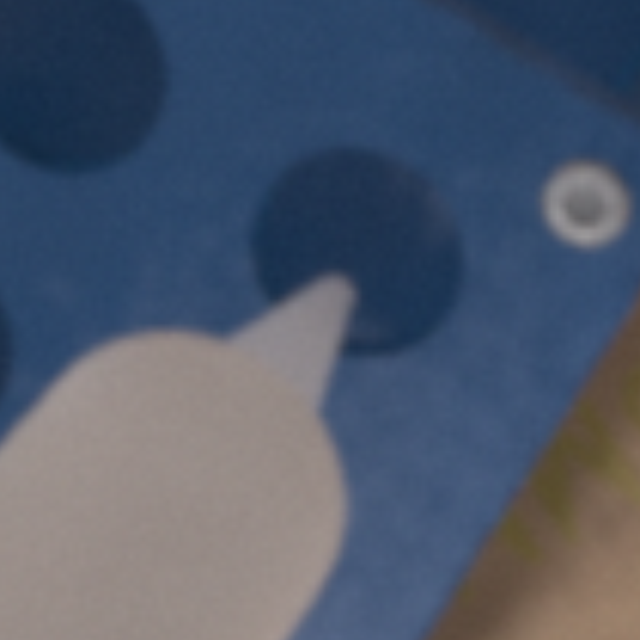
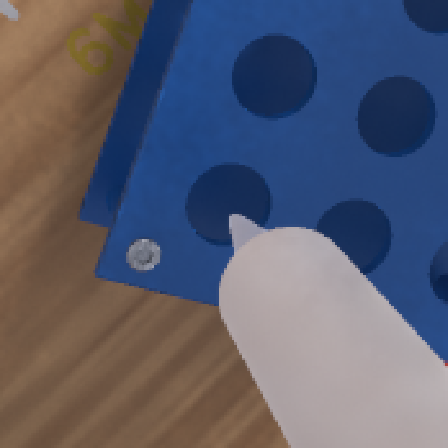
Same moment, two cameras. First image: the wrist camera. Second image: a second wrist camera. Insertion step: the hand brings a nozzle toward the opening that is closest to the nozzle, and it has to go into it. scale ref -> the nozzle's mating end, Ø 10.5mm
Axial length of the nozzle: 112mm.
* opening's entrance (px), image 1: (356, 253)
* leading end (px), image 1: (335, 293)
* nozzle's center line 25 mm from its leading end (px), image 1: (229, 431)
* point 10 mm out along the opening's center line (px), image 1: (318, 302)
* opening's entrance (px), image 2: (229, 204)
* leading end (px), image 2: (235, 220)
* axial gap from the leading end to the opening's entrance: 8.2 mm
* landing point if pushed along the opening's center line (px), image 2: (225, 206)
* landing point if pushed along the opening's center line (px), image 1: (365, 253)

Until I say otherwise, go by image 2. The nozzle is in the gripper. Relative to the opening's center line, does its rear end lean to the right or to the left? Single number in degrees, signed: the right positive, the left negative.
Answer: 0

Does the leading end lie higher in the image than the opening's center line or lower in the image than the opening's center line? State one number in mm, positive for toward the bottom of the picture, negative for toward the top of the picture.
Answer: 0.1
